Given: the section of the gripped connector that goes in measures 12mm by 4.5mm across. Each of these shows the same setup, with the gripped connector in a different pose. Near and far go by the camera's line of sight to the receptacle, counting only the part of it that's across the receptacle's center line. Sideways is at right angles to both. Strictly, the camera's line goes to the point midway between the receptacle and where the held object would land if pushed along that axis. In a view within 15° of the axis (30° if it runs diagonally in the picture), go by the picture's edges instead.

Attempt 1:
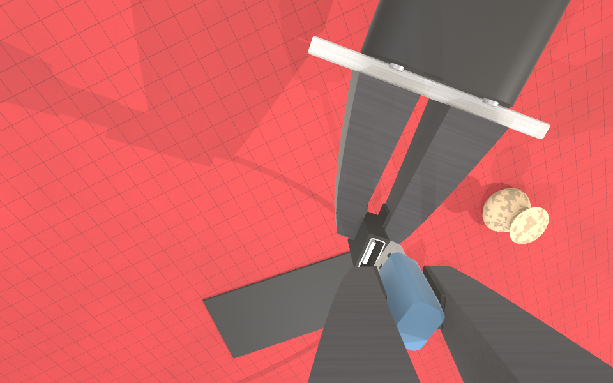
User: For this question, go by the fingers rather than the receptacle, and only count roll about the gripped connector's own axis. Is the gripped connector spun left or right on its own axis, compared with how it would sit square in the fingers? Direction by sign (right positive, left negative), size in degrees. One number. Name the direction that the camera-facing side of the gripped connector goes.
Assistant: +30.0
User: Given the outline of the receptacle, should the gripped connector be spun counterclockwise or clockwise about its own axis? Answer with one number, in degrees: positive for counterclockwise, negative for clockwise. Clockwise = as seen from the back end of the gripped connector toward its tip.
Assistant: +10.0
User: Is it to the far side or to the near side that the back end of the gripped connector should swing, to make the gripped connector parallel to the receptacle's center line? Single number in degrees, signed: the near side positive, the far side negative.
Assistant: 0.0
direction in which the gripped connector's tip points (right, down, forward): [0.01, -0.32, 0.95]

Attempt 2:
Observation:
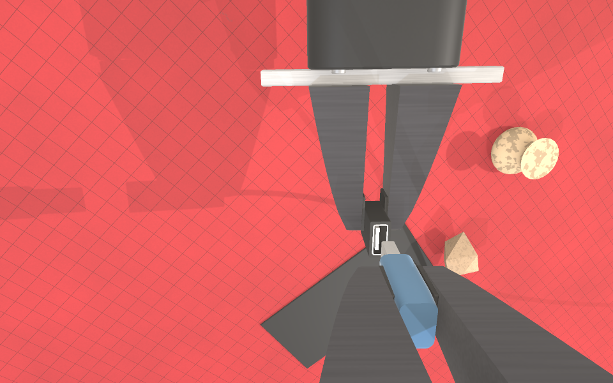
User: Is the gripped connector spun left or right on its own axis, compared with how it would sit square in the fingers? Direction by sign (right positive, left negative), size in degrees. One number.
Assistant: 0.0
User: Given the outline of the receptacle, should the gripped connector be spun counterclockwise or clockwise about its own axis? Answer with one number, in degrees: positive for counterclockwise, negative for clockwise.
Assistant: 0.0
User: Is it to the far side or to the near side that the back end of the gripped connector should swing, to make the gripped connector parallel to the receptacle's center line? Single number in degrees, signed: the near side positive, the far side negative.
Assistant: 0.0
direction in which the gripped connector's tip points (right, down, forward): [0.01, -0.31, 0.95]

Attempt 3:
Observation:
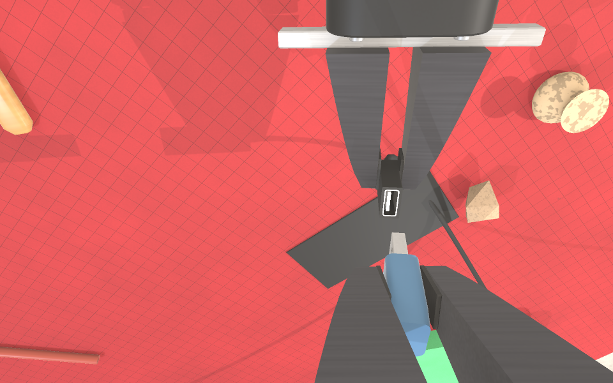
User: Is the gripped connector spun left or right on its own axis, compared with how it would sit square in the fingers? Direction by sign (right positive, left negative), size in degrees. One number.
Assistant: -0.9
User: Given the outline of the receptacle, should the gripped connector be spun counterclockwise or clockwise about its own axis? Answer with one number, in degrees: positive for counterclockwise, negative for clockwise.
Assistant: 0.0
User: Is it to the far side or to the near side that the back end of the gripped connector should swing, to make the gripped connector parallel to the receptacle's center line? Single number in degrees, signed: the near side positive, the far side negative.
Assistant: 0.0
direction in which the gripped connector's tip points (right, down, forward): [0.13, -0.54, 0.83]

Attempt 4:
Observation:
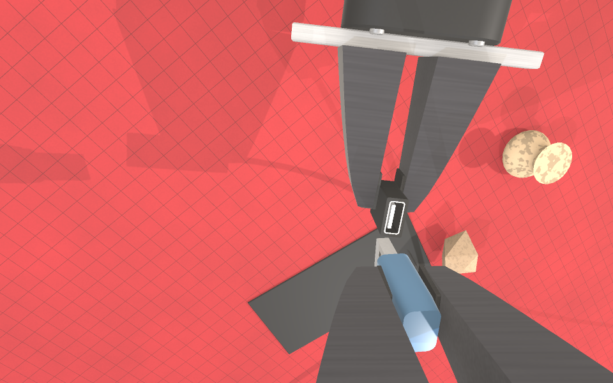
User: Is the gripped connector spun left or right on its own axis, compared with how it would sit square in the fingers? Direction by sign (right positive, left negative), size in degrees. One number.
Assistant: +0.2
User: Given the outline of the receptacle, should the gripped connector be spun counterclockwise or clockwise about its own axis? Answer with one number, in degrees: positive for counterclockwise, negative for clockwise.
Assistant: -7.1
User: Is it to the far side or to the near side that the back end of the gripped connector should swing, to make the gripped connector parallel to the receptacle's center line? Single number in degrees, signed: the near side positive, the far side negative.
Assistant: +7.1
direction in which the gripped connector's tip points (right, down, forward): [-0.08, -0.40, 0.91]
